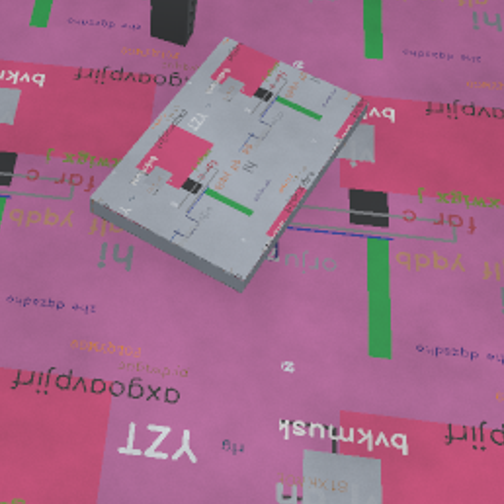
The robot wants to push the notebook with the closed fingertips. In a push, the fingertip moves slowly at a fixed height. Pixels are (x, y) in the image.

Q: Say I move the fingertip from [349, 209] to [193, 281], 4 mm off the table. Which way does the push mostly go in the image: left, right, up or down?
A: left

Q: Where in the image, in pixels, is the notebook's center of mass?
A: [232, 155]

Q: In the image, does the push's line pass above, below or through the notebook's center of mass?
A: Below it

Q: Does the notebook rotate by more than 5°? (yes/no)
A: yes
